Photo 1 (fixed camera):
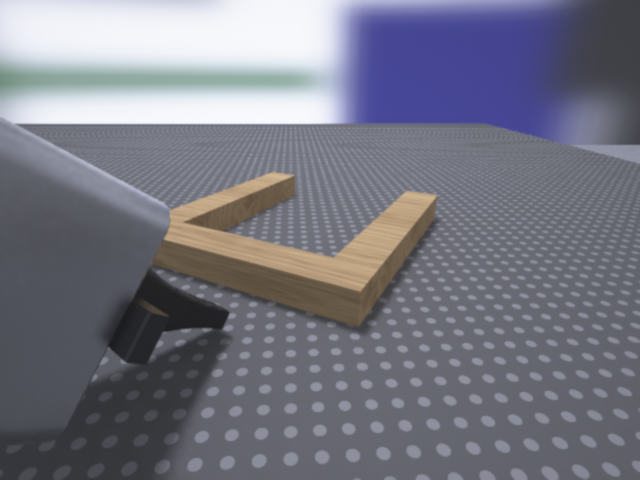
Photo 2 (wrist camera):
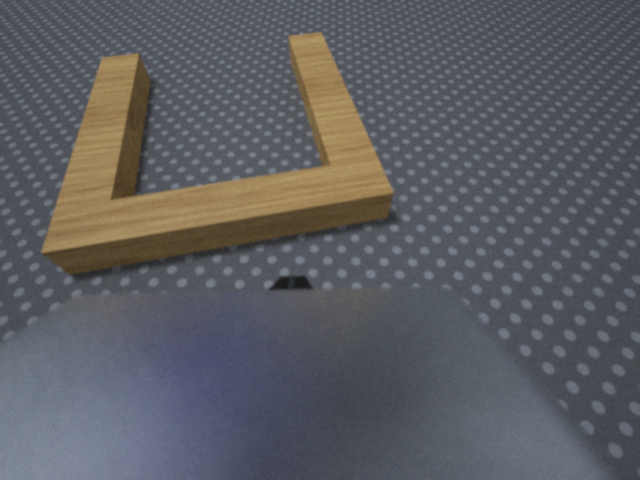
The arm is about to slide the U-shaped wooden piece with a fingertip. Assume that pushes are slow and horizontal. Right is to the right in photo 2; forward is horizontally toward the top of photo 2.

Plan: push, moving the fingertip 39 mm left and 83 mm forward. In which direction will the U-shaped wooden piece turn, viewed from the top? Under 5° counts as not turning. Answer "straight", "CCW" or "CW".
straight
